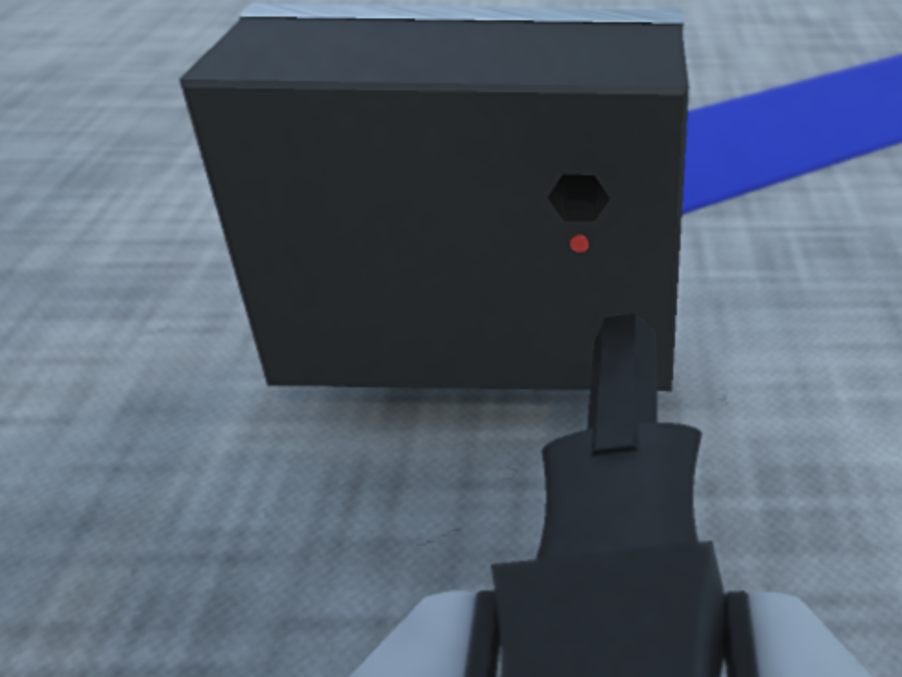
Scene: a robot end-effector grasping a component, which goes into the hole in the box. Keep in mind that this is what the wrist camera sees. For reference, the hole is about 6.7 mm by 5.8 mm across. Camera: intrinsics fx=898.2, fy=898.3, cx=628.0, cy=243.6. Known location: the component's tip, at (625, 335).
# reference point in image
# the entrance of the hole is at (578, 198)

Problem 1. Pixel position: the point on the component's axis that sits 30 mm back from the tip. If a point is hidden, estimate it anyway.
(614, 605)
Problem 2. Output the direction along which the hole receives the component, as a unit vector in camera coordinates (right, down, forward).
[0.00, -0.56, 0.83]
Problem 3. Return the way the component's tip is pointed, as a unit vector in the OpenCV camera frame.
[0.02, -0.56, 0.83]
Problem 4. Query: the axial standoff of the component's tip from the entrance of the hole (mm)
13 mm
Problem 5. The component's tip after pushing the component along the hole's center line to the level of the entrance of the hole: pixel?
(626, 261)
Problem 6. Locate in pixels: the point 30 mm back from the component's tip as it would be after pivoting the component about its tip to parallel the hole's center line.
(622, 605)
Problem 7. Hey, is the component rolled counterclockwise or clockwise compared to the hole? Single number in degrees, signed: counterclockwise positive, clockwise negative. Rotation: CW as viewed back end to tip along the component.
12.2
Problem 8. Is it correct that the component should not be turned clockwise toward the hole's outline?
No
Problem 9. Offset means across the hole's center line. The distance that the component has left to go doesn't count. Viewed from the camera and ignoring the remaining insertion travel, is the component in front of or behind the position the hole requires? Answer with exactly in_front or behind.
behind
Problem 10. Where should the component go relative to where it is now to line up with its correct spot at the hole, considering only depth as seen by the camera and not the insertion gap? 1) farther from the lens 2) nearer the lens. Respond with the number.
2
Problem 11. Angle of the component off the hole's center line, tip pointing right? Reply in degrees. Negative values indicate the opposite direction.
1.1
